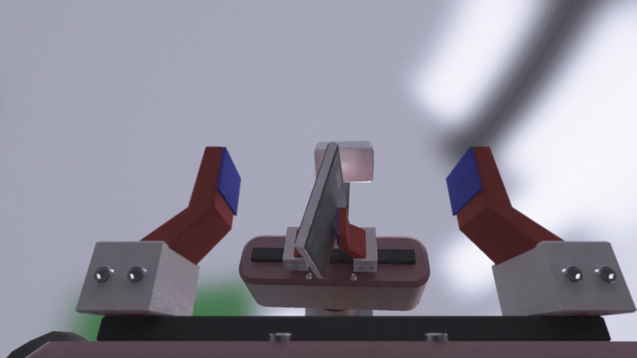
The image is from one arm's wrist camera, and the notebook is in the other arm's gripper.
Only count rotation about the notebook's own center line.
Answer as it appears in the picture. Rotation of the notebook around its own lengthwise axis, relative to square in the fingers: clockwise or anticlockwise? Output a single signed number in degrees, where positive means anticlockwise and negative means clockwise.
-15
